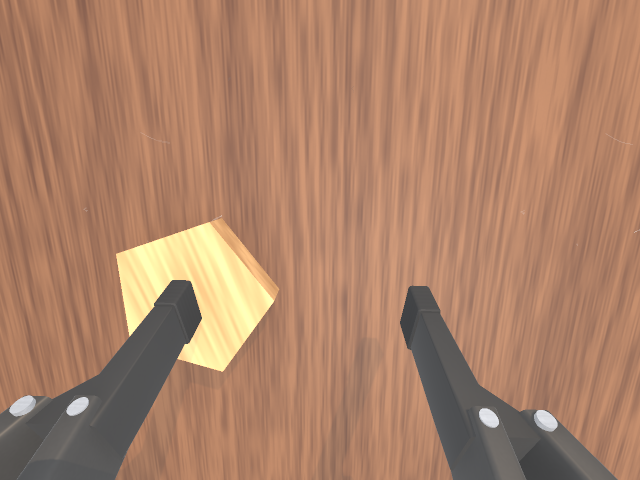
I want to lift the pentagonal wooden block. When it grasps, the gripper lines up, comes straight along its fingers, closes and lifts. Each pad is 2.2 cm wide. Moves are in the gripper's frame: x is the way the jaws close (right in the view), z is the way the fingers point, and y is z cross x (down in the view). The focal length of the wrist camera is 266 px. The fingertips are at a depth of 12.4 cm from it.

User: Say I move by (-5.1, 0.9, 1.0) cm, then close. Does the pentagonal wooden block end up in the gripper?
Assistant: Yes

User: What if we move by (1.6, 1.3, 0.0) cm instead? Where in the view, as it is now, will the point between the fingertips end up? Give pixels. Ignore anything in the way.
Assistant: (332, 323)

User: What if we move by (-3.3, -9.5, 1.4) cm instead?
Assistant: (197, 57)
